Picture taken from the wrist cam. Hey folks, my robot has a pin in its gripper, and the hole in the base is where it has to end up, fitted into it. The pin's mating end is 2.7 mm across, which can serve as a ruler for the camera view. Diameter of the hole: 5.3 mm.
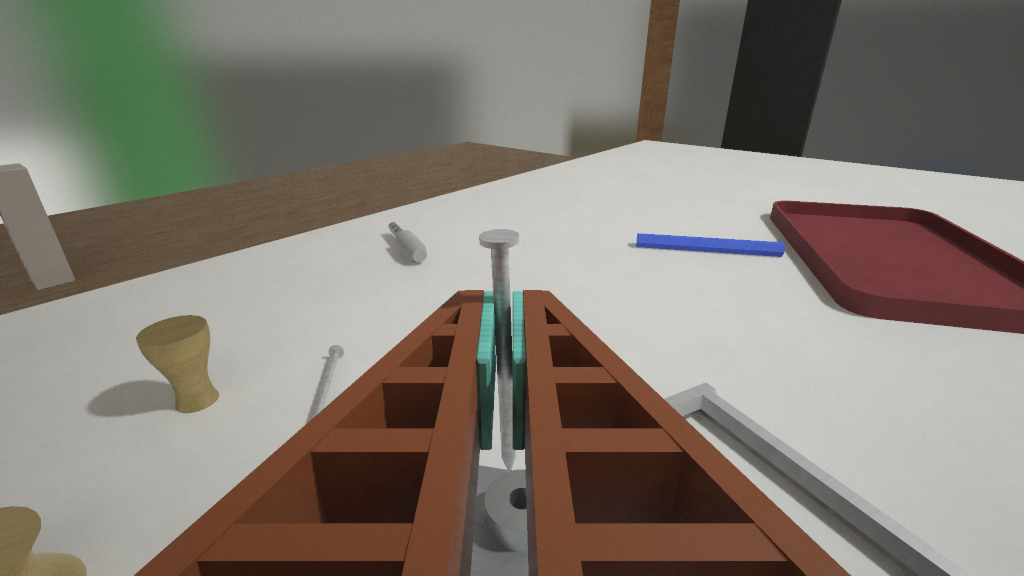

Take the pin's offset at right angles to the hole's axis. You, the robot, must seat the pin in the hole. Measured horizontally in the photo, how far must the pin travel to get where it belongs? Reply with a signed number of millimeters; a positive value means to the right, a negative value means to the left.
+2.5 mm
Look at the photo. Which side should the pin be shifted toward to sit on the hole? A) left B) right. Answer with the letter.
B
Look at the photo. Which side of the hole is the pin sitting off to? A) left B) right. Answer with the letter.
A
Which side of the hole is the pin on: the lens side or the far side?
the lens side
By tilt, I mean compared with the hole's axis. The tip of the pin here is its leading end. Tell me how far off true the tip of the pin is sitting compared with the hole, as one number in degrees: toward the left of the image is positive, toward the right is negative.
-2°
